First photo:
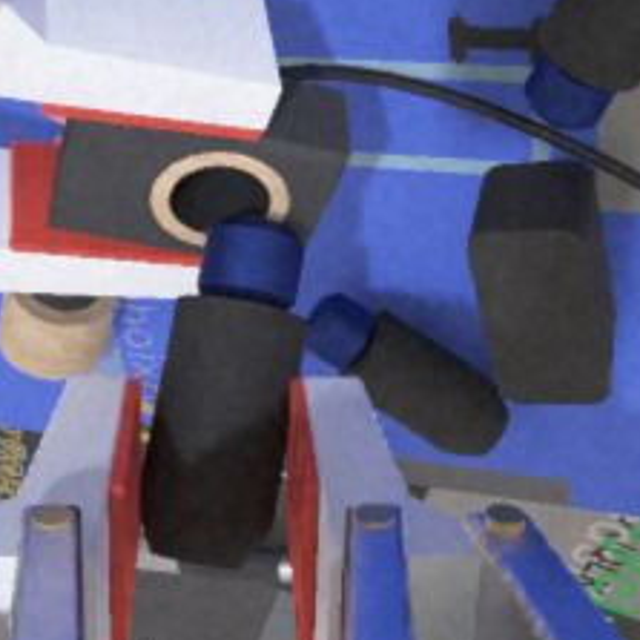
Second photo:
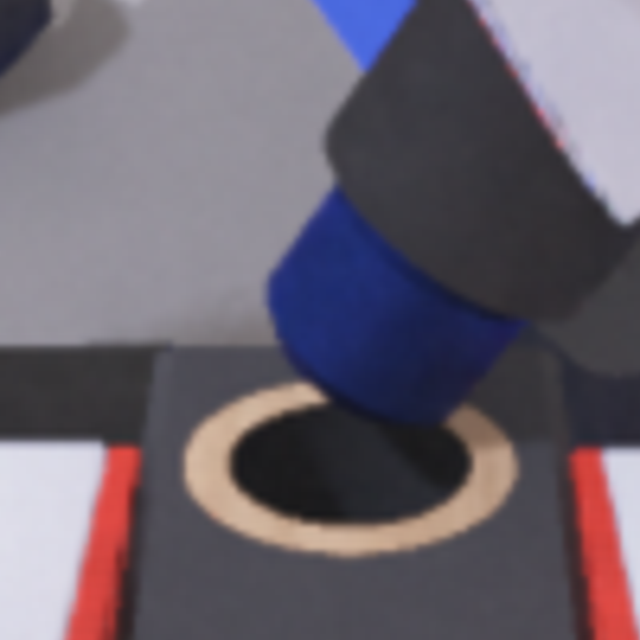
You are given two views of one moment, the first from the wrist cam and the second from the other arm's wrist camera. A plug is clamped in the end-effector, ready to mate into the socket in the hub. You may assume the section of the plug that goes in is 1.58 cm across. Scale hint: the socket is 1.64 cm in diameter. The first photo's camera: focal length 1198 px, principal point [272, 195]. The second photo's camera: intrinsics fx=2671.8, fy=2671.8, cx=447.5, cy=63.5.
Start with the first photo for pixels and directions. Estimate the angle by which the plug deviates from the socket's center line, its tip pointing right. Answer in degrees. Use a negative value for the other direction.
11.1
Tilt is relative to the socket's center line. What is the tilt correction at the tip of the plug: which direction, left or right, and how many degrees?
Left, 11.1°
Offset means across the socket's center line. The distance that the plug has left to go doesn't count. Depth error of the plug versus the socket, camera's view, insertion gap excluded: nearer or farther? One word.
farther
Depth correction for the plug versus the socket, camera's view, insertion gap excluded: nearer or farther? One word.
nearer
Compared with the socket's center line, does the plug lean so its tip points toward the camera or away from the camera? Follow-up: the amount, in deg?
Toward, 29.8°
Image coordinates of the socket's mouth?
[219, 201]
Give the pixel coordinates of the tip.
[259, 224]
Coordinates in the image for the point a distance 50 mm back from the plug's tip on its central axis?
[197, 548]
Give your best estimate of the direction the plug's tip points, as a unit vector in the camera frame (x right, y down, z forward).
[0.18, -0.95, 0.24]
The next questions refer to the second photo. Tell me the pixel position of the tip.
[345, 366]
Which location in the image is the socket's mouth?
[350, 462]
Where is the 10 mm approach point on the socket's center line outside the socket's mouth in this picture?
[351, 328]
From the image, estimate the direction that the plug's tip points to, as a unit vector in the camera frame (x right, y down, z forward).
[-0.54, 0.76, 0.35]
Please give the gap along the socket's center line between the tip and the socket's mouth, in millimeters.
4 mm
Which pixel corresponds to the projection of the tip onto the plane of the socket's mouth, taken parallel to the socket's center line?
[345, 413]
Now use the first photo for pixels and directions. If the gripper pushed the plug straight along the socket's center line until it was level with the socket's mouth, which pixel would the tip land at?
[259, 207]
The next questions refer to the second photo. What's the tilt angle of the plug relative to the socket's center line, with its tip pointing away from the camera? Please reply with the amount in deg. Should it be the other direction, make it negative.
3.5
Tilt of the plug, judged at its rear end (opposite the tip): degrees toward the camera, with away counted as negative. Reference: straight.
3.5°
